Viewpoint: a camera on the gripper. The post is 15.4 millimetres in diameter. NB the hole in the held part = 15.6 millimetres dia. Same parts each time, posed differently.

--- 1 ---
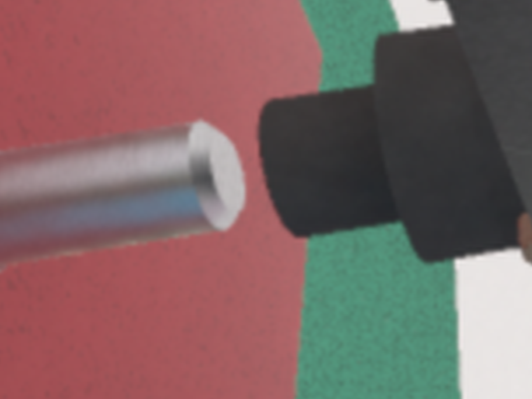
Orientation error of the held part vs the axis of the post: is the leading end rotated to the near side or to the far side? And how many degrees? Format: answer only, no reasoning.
0°

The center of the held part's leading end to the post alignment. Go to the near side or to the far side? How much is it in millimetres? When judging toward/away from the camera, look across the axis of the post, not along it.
3.2 mm to the far side

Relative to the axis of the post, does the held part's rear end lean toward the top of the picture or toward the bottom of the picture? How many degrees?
0°

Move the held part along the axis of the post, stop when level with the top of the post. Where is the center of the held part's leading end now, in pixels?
(220, 179)

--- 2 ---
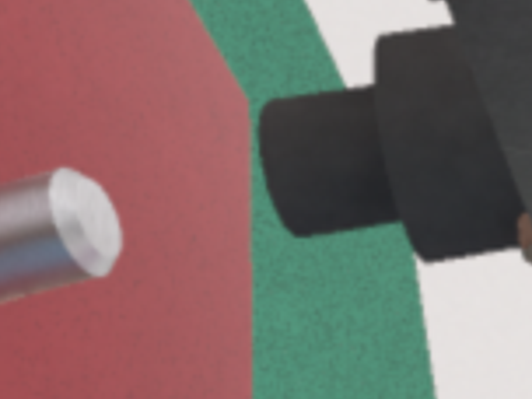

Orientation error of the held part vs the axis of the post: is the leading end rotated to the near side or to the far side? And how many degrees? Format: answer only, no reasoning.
3° to the far side

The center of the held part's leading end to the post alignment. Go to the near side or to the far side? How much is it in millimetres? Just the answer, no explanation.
3.3 mm to the far side

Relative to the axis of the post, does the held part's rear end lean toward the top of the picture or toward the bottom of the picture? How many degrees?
6° down

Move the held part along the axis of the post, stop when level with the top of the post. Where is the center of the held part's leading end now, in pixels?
(88, 220)

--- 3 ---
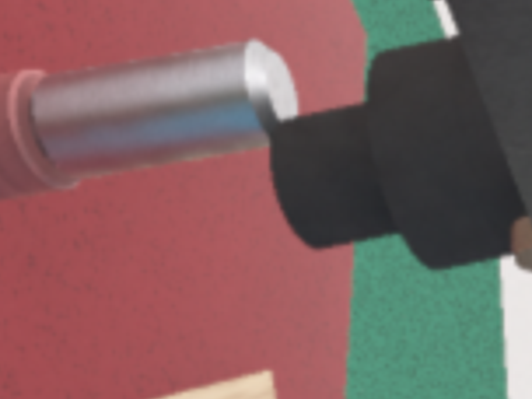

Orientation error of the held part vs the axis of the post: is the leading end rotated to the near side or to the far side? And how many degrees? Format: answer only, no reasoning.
5° to the far side

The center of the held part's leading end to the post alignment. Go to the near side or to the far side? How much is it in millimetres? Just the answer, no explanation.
4.2 mm to the far side

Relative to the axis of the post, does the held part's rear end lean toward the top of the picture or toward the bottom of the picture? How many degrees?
2° up

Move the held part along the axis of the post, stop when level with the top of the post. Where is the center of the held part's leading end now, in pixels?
(296, 186)

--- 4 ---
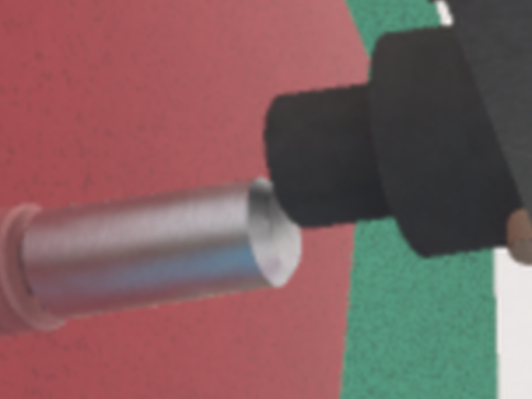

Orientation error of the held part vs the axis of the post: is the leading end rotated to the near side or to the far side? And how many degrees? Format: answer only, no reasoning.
3° to the far side

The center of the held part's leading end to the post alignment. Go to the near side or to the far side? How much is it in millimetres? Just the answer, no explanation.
3.7 mm to the near side

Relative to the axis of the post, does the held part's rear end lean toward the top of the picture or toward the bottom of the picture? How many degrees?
1° down

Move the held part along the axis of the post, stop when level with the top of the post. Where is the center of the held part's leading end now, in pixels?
(281, 164)

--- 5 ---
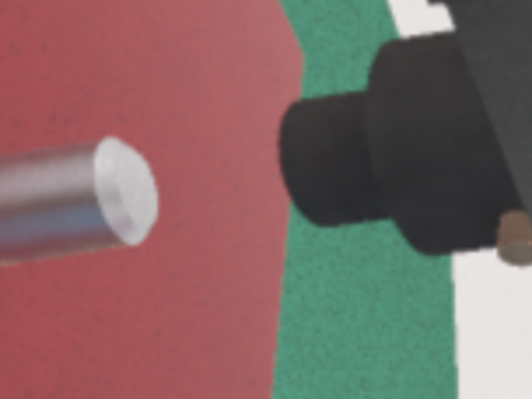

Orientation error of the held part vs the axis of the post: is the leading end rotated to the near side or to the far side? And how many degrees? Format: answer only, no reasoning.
13° to the far side

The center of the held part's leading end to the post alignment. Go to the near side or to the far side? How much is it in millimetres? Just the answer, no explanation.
4.2 mm to the near side

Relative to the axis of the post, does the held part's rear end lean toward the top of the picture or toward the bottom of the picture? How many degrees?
1° down

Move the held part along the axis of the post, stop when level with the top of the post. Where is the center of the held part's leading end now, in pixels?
(151, 189)

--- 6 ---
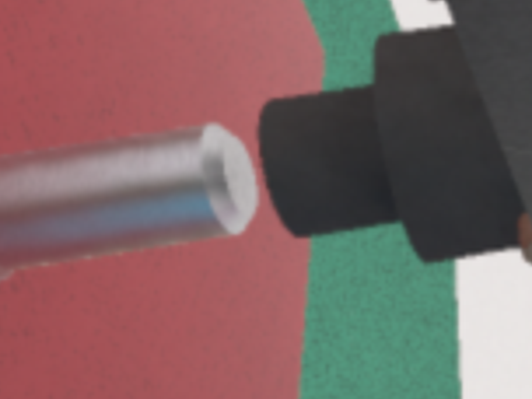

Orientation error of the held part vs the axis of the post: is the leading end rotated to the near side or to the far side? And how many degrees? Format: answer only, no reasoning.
0°

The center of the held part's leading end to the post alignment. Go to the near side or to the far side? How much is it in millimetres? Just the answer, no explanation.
0.0 mm

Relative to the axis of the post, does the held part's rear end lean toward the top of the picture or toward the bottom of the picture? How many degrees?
0°

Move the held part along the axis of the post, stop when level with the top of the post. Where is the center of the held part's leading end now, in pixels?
(240, 176)

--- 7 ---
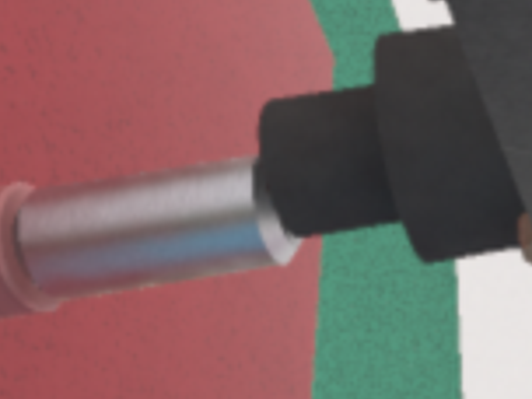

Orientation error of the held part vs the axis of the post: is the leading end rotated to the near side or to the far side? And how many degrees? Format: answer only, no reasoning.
0°

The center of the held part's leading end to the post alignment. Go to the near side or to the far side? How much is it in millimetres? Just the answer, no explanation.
1.3 mm to the near side

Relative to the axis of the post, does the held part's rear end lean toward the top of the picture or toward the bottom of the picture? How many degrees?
0°

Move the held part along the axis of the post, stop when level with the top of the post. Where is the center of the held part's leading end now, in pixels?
(283, 169)

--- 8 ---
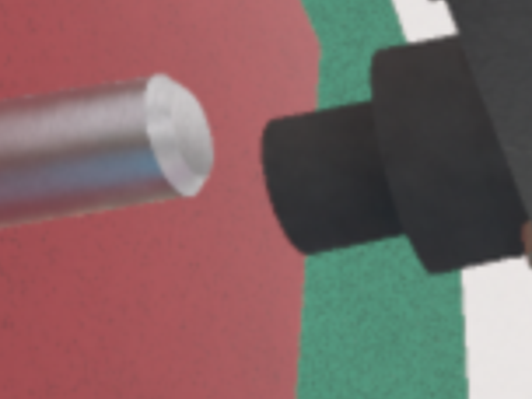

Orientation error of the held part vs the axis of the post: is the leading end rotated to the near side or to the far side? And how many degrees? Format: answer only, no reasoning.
1° to the far side

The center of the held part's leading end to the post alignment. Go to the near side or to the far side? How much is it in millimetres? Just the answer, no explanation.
11.3 mm to the near side

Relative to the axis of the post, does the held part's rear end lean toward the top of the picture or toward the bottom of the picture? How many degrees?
2° up

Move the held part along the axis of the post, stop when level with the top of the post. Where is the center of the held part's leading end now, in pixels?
(241, 196)
